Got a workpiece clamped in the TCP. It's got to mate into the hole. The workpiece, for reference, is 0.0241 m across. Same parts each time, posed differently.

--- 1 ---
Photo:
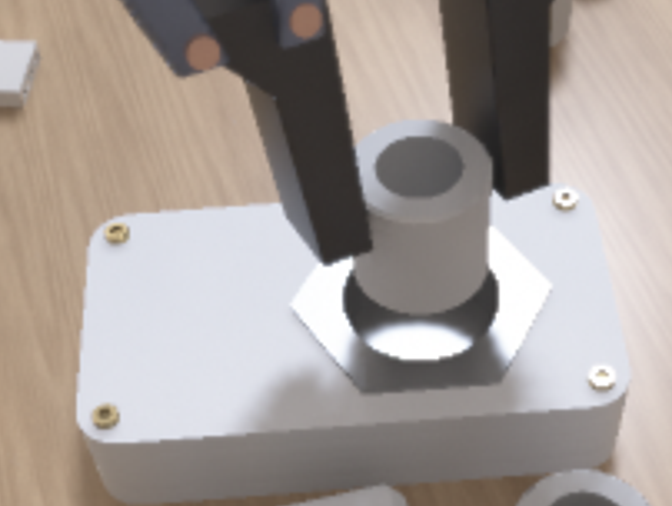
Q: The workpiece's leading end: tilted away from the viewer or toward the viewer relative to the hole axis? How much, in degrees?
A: 0 degrees

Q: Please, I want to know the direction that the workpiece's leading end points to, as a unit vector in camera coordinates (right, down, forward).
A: [0.03, 0.54, 0.84]

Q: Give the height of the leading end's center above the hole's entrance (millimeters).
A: 8.9 mm

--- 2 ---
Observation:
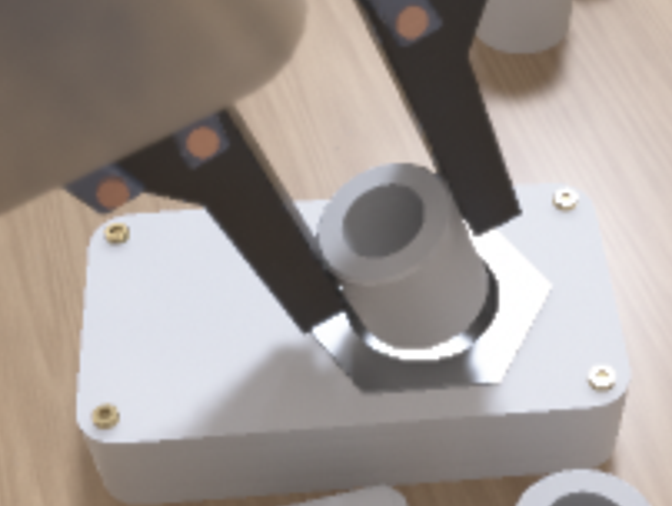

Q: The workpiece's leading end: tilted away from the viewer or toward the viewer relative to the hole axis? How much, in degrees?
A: Away, 8 degrees

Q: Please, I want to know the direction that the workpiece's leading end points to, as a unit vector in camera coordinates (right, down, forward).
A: [0.31, 0.39, 0.87]

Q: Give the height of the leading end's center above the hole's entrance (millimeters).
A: 3.9 mm

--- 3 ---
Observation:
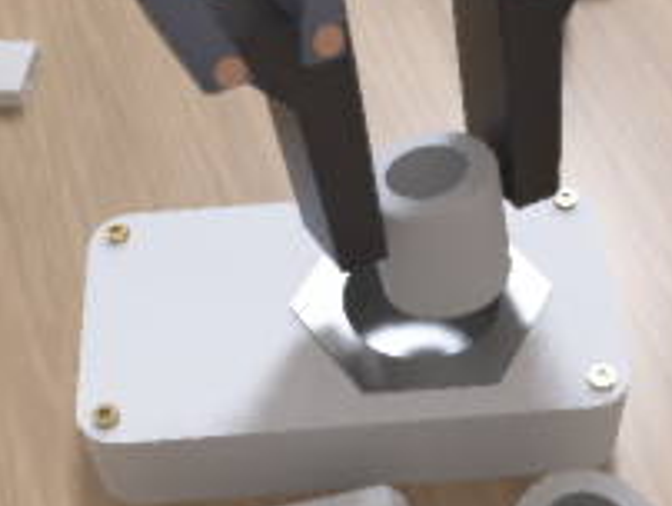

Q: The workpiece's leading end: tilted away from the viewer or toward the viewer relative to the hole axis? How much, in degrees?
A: Toward, 7 degrees

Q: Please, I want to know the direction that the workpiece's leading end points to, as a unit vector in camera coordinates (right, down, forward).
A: [0.19, 0.62, 0.76]

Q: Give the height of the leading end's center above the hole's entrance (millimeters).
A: 3.4 mm

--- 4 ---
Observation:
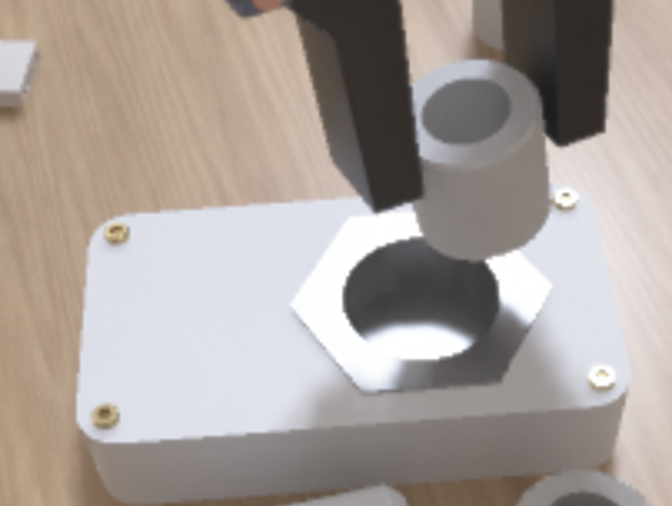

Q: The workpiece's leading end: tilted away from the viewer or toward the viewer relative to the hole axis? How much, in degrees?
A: Away, 4 degrees

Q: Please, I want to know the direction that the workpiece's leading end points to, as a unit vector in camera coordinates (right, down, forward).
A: [0.18, 0.48, 0.86]

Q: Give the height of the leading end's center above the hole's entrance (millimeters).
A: 16.6 mm

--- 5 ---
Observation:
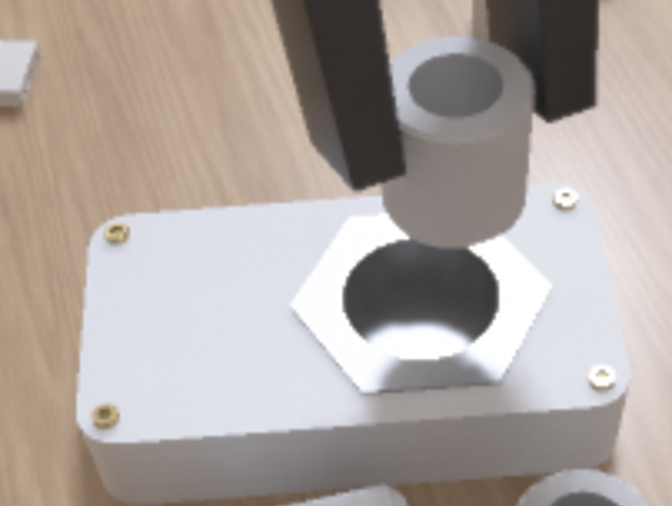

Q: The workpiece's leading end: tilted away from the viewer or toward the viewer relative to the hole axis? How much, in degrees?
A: 0 degrees

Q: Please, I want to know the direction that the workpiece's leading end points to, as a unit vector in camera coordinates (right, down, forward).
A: [0.03, 0.54, 0.84]

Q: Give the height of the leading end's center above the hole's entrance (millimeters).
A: 25.6 mm

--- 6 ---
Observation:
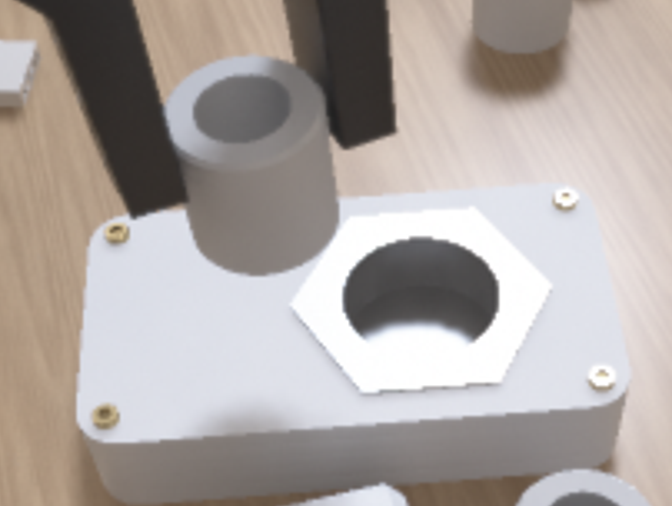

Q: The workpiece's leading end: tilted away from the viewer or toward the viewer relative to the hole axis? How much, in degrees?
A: Away, 1 degree

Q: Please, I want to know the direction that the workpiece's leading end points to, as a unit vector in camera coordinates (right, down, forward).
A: [0.06, 0.52, 0.85]

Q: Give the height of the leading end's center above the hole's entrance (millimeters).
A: 30.3 mm

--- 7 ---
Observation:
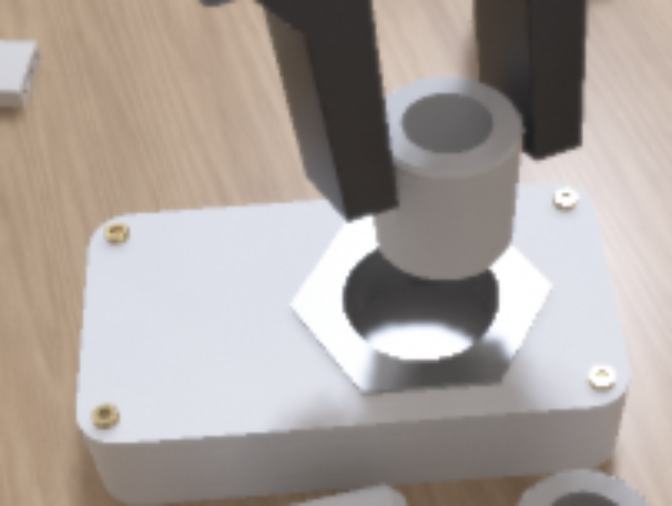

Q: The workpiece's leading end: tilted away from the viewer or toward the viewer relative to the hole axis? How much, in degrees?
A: Toward, 2 degrees

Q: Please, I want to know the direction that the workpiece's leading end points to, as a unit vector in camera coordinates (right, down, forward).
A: [0.01, 0.57, 0.82]

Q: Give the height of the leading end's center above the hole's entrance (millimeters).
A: 17.7 mm

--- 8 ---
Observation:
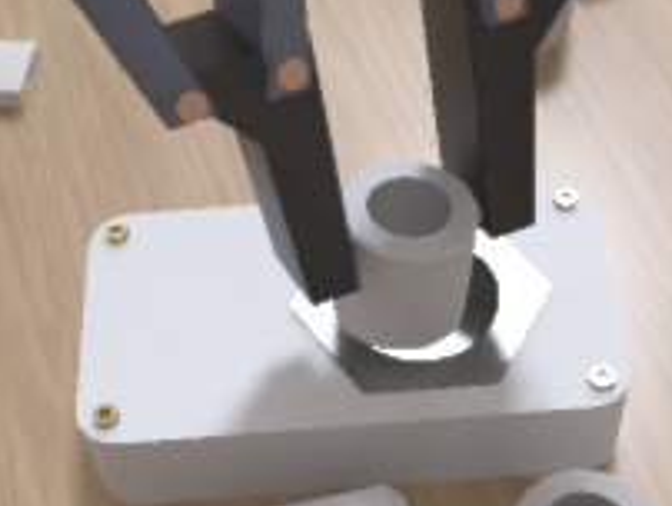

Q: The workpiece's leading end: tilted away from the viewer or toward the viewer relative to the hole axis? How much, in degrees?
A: Toward, 3 degrees

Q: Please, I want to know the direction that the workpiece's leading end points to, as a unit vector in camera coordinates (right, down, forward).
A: [-0.08, 0.57, 0.81]

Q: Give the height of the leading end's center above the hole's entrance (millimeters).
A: 2.5 mm
